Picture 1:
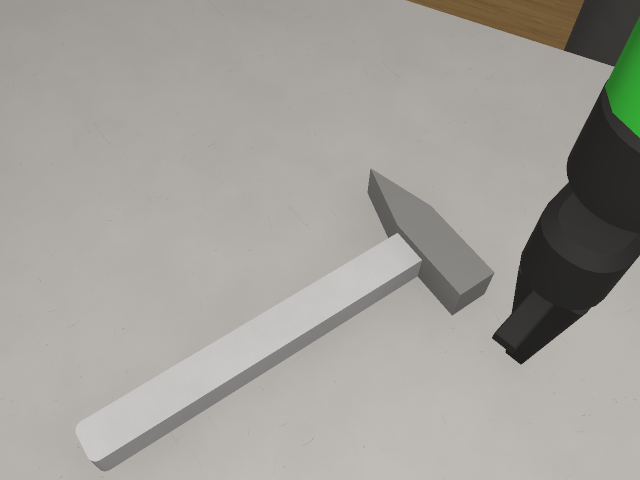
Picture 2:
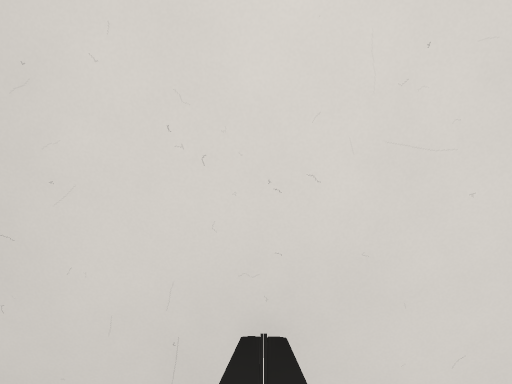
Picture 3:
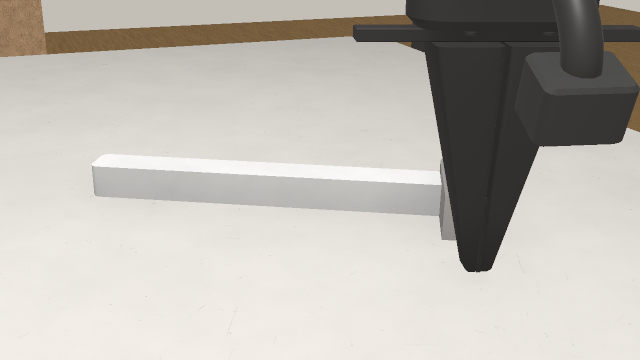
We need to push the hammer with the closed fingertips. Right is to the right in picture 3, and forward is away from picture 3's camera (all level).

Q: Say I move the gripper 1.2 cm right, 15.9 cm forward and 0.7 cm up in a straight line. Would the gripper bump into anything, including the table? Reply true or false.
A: true
